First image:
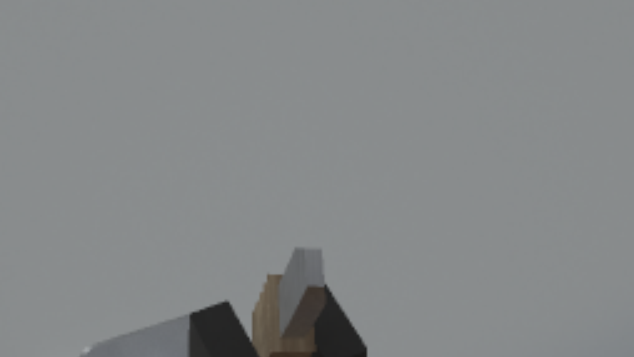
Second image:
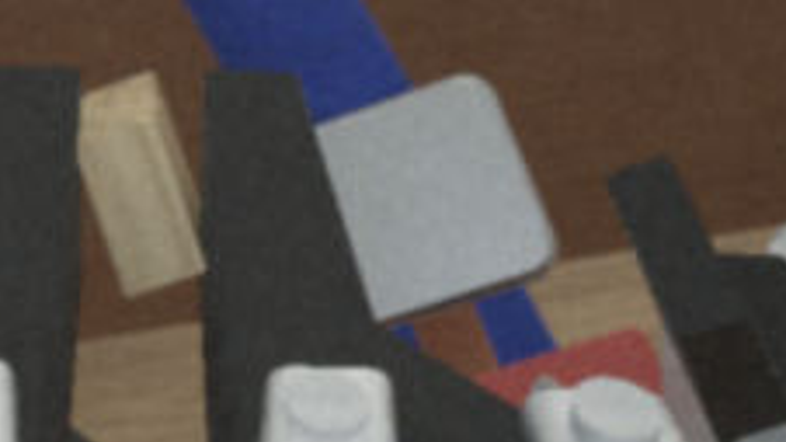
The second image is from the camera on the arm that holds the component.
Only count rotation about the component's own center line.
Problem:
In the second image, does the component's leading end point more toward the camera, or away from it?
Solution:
Away
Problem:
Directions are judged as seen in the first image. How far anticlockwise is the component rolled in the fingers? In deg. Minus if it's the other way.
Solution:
-20
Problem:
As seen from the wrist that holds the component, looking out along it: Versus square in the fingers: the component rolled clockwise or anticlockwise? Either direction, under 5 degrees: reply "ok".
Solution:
Anticlockwise
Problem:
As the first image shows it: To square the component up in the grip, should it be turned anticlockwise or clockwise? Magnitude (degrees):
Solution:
20 degrees anticlockwise
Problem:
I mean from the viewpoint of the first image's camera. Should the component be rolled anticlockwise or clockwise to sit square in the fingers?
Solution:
Anticlockwise
